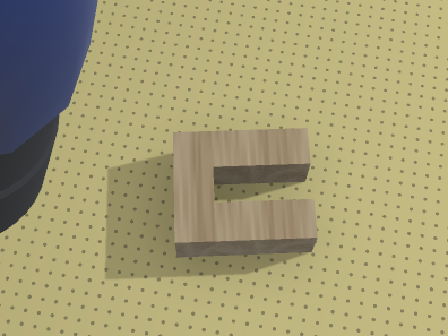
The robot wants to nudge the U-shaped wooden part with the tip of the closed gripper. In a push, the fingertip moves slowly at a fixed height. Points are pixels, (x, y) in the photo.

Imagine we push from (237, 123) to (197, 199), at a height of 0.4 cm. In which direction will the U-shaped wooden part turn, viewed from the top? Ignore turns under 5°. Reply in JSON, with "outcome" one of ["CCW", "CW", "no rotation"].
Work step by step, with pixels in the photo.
In the photo, it goes mostly down.
The center of mass is at (236, 192). Projected to the push's height, it's at (236, 198).
The push's line passes left of the center of mass.
Pushing down, left of the center of mass, turns it counterclockwise.
Answer: {"outcome": "CCW"}
